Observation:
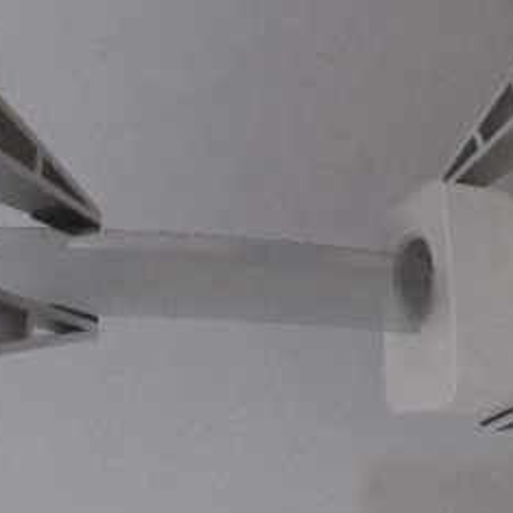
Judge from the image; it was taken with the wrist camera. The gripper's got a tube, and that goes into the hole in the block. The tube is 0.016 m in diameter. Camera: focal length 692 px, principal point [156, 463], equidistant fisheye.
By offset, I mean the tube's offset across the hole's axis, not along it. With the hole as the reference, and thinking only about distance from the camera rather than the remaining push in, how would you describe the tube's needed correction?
Further from the camera
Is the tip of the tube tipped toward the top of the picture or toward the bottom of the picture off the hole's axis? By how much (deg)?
down, 1 degree
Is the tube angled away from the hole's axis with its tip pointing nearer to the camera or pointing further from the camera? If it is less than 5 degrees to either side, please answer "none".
none
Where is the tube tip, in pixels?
[416, 295]
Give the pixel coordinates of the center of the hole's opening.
[411, 275]
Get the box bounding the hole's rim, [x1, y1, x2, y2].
[394, 237, 430, 315]
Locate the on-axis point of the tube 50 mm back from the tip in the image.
[169, 275]
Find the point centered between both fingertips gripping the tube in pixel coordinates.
[85, 276]
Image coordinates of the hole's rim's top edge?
[413, 236]
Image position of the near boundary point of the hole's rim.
[430, 277]
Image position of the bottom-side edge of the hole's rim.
[409, 315]
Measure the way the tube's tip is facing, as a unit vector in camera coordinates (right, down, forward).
[0.99, 0.01, 0.12]
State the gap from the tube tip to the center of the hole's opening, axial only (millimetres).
1.2 mm
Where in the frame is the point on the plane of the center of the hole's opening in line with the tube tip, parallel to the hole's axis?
[421, 295]
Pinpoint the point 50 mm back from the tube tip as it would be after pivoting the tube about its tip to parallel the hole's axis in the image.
[169, 279]
